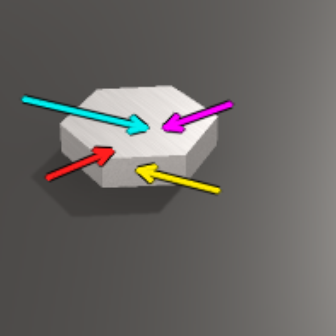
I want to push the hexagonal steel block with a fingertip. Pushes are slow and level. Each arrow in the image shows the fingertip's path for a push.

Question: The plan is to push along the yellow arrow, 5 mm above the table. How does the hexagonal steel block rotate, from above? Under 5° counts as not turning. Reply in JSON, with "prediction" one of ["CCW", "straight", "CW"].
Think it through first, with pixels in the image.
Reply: The push goes from (217, 190) to (139, 170).
In the image, it goes mostly left.
The center of mass is at (138, 134).
The push's line passes below the center of mass.
Pushing left, below the center of mass, turns it clockwise.
Answer: {"prediction": "CW"}
